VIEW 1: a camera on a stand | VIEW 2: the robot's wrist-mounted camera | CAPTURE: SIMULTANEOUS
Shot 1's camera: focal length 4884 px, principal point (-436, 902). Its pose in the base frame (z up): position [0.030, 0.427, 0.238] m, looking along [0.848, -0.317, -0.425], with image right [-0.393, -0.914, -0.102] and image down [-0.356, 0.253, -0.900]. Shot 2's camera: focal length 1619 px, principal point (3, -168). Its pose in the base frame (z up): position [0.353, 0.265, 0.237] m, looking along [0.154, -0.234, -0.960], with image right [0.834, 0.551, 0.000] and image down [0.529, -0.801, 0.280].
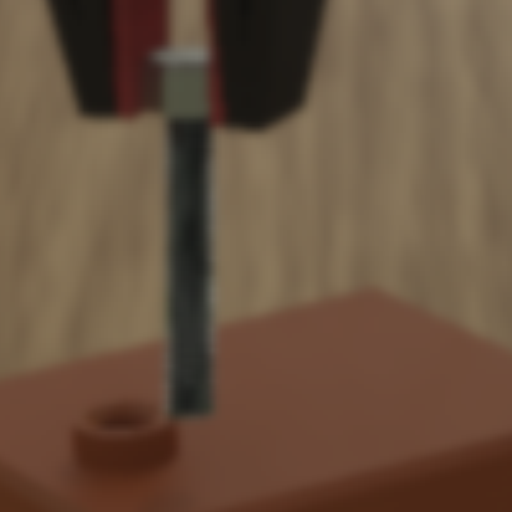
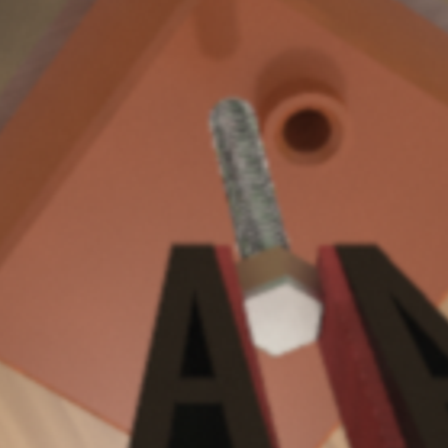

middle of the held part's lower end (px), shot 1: (190, 414)
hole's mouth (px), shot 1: (123, 416)
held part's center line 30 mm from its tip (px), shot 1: (189, 101)
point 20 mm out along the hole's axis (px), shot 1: (112, 218)
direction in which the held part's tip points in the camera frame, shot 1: [0.05, 0.93, 0.35]
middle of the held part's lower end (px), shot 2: (231, 115)
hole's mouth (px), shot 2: (308, 135)
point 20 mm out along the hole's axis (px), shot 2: (345, 227)
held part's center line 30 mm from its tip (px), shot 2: (273, 289)
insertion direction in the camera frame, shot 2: [0.00, -0.28, 0.96]
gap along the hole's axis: 2.5 mm
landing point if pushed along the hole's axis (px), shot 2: (228, 105)
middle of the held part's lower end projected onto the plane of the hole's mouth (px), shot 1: (191, 439)
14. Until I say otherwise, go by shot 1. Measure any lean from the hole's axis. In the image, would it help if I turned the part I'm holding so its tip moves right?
Yes
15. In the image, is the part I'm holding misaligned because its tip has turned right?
No
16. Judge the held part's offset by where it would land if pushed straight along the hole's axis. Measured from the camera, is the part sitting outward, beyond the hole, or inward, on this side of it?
Inward
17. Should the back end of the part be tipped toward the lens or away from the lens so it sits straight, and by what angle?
Toward the lens, 4.9°
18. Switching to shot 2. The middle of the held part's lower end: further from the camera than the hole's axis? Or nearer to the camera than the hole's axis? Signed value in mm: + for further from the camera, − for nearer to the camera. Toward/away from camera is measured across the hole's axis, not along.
-6.5
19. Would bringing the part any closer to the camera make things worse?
Yes
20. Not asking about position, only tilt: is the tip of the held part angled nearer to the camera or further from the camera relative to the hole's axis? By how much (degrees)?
nearer, 5.2 degrees
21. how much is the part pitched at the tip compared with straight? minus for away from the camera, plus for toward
+5.2°
